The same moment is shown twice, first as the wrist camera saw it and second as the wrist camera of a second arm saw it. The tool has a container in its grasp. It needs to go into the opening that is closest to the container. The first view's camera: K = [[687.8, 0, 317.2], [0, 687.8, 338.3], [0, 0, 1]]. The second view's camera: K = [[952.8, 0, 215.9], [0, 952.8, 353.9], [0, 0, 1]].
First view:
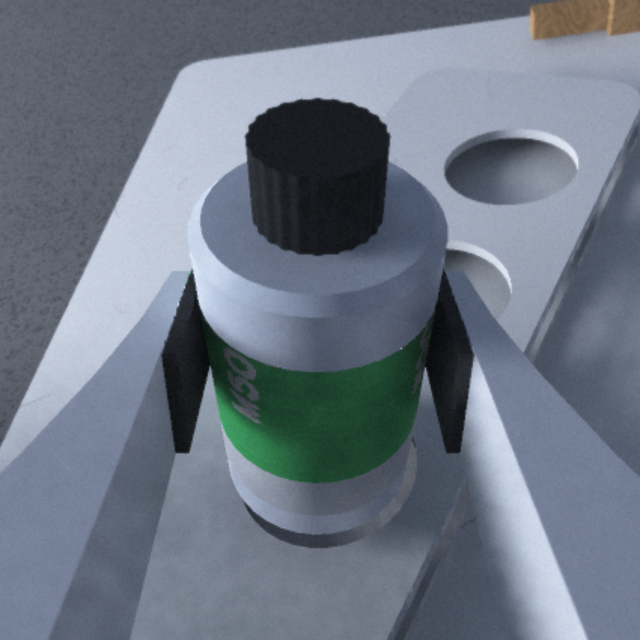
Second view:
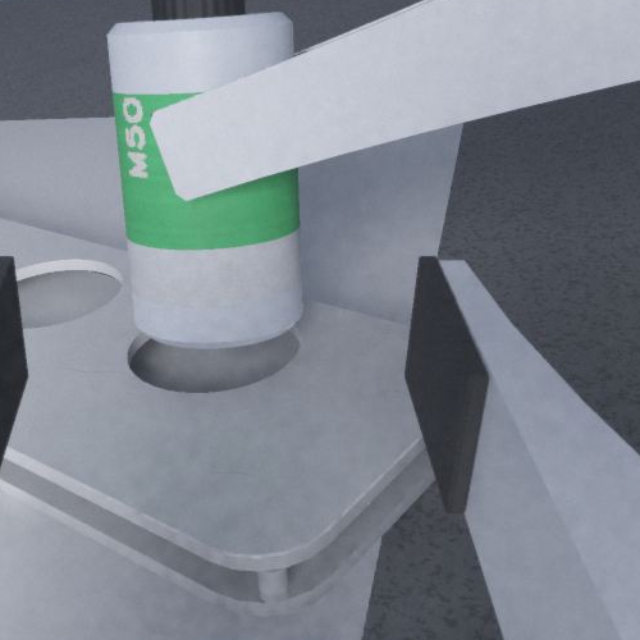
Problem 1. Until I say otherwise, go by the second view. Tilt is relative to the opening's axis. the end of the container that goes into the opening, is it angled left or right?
left
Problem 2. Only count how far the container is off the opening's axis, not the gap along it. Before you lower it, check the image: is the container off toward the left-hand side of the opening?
No
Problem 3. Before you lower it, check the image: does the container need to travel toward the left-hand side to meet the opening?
Yes
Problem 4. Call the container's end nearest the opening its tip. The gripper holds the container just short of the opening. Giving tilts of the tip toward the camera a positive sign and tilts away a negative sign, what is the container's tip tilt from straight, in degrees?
+10°
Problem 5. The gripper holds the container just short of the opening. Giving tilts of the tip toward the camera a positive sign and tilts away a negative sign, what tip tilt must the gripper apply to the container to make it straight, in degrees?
-10°
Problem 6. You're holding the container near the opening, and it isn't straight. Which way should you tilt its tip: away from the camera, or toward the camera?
away
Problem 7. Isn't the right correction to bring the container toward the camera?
No
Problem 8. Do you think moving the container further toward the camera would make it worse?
Yes
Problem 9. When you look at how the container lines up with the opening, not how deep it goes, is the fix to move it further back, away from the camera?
Yes
